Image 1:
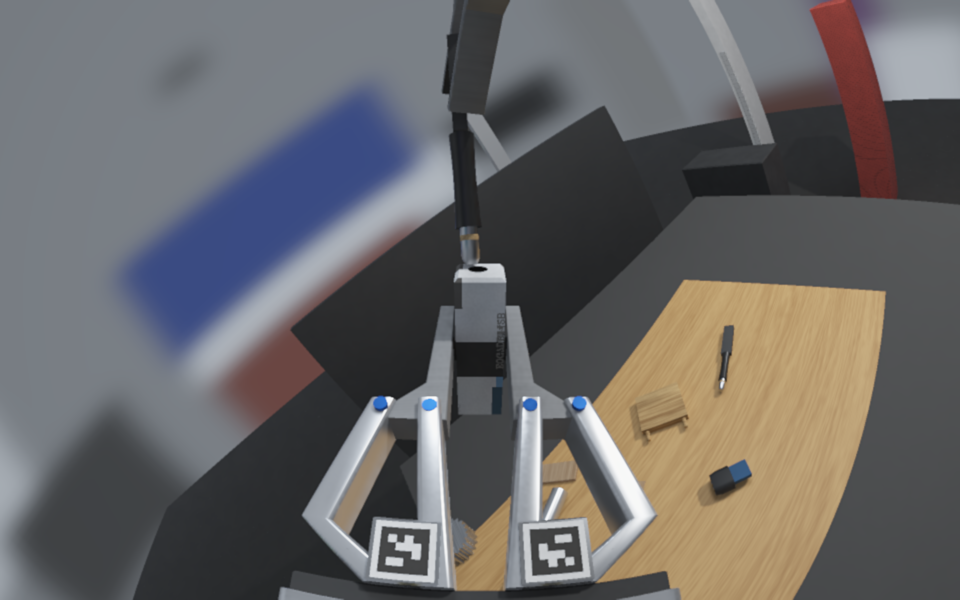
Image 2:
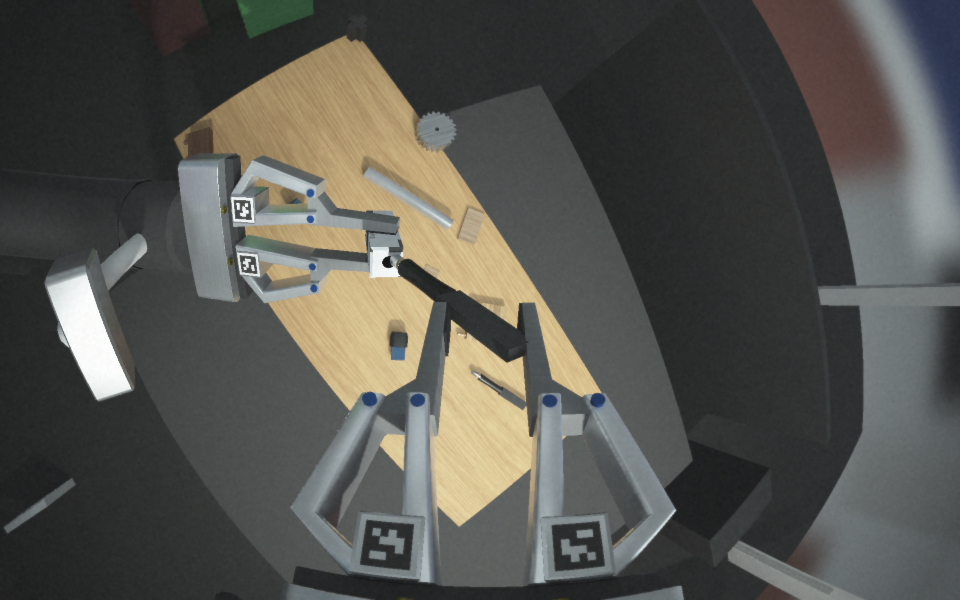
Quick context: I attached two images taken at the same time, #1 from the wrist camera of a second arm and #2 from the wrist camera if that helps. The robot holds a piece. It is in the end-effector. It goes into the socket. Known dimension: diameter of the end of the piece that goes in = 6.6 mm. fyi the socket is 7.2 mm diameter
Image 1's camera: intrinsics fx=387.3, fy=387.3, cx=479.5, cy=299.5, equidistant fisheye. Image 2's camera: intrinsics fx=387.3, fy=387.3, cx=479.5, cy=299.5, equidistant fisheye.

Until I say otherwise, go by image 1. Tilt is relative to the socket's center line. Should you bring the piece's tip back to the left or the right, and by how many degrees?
The left, 4°

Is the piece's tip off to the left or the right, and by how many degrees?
The right, 4°

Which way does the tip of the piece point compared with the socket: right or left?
Right

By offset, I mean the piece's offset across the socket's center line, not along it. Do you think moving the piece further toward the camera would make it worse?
No

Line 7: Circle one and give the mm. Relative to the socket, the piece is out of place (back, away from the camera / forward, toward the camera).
Back, away from the camera, 2.4 mm

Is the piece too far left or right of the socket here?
left

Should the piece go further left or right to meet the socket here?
right

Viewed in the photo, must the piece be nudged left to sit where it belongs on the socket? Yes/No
No

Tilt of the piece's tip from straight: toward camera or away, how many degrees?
Toward, 21°
